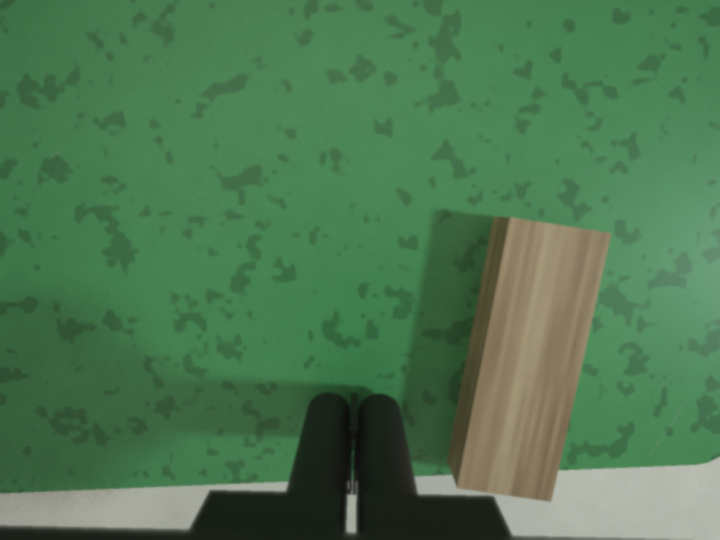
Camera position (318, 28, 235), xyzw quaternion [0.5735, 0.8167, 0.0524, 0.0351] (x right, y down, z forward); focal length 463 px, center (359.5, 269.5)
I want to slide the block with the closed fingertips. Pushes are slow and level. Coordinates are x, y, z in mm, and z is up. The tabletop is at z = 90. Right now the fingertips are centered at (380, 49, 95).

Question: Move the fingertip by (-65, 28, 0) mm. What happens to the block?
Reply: It slides, and turns clockwise by about 20° (seen from above).
